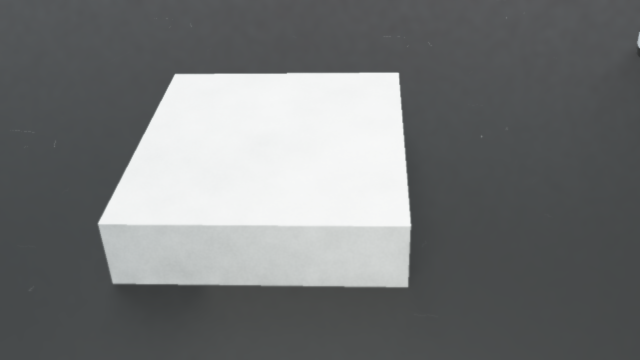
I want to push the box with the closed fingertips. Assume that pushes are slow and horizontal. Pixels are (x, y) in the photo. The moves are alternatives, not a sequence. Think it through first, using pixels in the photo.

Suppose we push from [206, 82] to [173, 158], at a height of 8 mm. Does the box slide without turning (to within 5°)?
Center of mass: [273, 164]
Looking along the push, its line passes 48 mm right of the center of mass.
Pushing on the right turns it counterclockwise.
Answer: No.

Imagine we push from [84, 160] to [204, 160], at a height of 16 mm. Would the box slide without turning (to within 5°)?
Center of mass: [273, 164]
Looking along the push, its line passes 1 mm left of the center of mass.
That leaves almost no lever to turn it.
Answer: Yes.

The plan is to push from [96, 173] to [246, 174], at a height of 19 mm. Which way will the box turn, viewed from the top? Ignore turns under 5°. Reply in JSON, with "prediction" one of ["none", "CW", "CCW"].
Center of mass: [273, 164]
Looking along the push, its line passes 15 mm right of the center of mass.
Pushing on the right turns it counterclockwise.
Answer: {"prediction": "CCW"}

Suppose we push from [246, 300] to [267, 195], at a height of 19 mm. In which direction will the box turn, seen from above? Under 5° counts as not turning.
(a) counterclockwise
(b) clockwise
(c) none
Center of mass: [273, 164]
Looking along the push, its line passes 1 mm right of the center of mass.
That leaves almost no lever to turn it.
Answer: c
